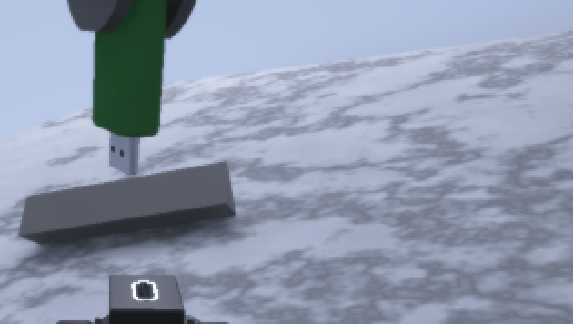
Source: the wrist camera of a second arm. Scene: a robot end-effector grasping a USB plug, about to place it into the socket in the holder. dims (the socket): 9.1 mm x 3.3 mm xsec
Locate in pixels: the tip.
(123, 169)
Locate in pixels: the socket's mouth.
(144, 290)
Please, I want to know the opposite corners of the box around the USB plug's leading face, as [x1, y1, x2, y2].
[108, 164, 138, 175]
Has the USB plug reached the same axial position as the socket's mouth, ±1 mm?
no
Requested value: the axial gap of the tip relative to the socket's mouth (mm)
21.1 mm
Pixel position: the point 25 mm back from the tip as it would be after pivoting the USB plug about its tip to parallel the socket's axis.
(125, 14)
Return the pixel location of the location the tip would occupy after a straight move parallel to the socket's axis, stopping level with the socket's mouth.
(121, 284)
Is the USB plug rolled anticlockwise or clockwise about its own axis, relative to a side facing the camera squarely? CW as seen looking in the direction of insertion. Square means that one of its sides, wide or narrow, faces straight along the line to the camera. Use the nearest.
anticlockwise
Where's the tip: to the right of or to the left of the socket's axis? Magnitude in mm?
left, 4.3 mm
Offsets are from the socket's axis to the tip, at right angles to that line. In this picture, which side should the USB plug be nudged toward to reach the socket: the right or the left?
It should be nudged toward the right.
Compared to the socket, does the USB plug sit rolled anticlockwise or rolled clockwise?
anticlockwise
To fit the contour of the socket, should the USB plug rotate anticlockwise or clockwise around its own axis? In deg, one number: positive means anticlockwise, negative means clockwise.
-26
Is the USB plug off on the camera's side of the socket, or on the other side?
the other side
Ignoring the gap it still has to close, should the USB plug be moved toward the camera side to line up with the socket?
Yes
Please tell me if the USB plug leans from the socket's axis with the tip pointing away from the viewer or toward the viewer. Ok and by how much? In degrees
away, 3°
